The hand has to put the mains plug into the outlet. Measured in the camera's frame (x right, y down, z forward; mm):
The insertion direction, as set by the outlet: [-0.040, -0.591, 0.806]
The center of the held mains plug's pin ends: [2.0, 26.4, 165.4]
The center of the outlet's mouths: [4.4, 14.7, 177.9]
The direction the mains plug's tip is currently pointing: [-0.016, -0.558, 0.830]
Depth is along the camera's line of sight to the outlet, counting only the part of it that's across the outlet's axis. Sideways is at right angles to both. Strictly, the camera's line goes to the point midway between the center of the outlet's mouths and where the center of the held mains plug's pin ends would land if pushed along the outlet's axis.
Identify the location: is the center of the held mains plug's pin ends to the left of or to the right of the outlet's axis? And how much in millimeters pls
3.3 mm left
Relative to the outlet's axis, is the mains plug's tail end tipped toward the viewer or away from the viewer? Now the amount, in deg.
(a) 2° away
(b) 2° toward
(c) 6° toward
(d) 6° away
b
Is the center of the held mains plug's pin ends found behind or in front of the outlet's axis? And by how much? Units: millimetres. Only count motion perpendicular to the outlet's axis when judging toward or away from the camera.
1.9 mm behind
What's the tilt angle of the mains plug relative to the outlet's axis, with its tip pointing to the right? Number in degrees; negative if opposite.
1
